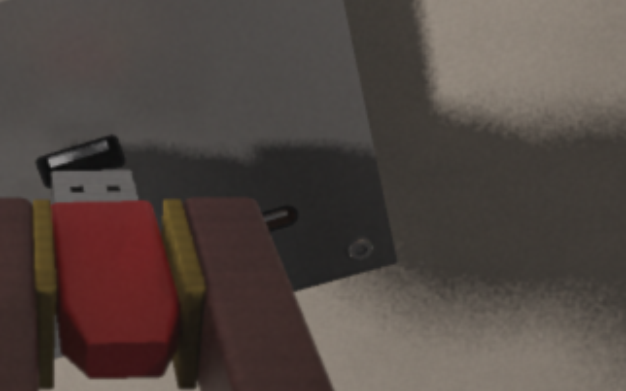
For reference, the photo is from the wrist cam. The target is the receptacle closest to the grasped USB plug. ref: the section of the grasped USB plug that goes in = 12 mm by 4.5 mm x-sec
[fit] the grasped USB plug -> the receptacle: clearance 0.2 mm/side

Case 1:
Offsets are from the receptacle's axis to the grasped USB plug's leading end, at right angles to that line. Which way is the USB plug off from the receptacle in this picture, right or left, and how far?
Right, 1 mm
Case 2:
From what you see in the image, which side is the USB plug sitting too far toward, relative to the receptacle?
The right
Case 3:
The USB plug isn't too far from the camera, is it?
No, it isn't.
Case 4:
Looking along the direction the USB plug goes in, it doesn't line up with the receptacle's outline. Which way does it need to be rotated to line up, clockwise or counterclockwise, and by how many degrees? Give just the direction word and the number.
counterclockwise 19
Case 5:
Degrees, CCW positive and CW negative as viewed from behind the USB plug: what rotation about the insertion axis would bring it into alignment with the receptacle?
19°
